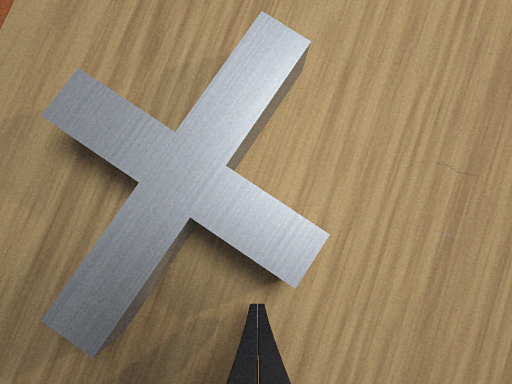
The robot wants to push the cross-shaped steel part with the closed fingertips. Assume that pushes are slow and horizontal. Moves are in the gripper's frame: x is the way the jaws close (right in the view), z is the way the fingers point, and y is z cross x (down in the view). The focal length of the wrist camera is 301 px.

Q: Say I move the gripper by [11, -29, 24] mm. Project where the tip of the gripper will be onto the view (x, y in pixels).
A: [283, 211]

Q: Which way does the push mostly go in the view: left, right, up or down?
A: up

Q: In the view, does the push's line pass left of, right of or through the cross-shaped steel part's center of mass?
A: Right of it

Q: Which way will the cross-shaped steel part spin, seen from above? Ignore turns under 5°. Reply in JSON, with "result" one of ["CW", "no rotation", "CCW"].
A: {"result": "CCW"}
